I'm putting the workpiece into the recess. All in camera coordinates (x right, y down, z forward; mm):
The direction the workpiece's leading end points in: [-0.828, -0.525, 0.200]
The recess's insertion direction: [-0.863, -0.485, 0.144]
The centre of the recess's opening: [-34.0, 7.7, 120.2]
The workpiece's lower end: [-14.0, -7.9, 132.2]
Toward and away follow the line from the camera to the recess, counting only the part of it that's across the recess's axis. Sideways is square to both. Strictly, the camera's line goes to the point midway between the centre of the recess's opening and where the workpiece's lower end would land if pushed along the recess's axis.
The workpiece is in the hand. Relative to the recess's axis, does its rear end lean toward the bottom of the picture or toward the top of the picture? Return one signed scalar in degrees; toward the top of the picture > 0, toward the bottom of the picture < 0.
-3
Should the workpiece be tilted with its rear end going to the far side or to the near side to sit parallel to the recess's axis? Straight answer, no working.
far side
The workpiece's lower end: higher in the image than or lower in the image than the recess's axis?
higher
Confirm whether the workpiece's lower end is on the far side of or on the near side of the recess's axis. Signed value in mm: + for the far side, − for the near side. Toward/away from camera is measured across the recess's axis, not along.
11.0
